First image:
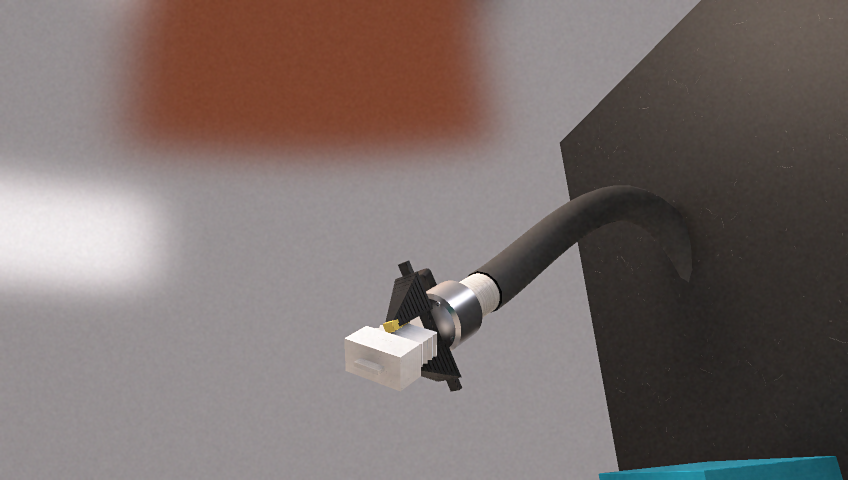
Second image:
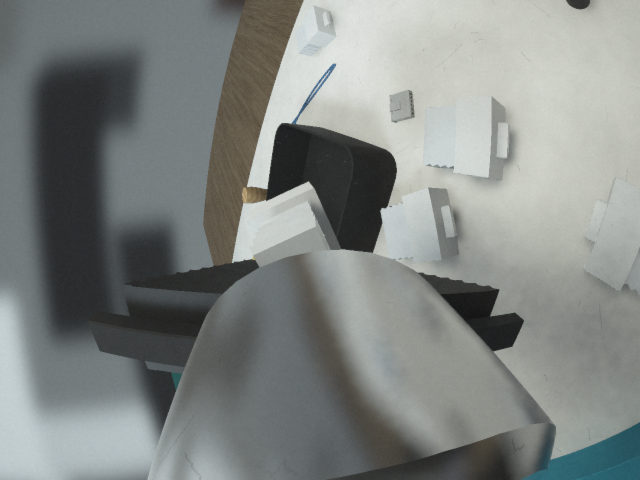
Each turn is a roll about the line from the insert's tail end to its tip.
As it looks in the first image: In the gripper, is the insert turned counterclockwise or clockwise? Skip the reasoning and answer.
Clockwise
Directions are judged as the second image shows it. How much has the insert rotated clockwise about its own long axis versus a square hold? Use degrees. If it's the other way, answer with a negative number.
-28
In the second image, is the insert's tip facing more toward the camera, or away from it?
Away
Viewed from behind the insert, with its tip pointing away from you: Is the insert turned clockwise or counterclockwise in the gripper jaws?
Counterclockwise
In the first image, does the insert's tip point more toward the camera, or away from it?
Toward
